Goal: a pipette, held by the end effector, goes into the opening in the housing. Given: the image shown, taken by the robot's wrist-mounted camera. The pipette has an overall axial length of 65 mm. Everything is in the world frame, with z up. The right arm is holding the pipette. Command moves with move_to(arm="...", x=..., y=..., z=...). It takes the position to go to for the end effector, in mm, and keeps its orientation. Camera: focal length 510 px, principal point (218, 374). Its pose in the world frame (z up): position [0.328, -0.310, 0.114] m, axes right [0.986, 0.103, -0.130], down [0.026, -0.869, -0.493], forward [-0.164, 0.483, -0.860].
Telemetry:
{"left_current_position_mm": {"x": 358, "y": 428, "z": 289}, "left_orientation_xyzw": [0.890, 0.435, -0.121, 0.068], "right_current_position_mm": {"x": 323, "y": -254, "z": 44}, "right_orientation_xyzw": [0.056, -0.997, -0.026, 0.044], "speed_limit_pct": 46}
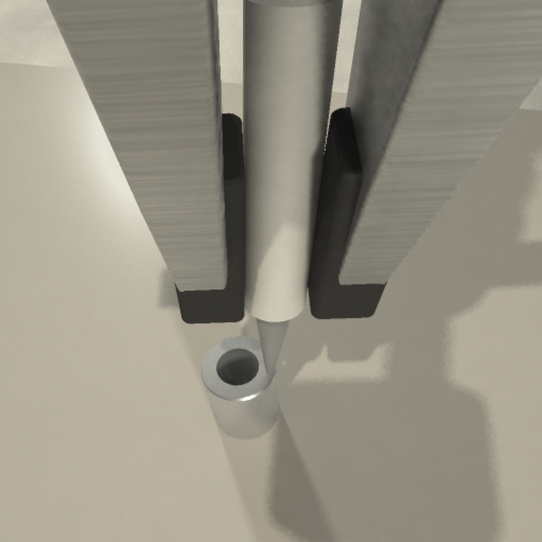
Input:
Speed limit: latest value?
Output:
46%
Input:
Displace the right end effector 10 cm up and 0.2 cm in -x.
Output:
move_to(arm="right", x=321, y=-254, z=144)
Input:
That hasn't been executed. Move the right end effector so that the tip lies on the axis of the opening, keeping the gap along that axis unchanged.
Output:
move_to(arm="right", x=316, y=-252, z=44)
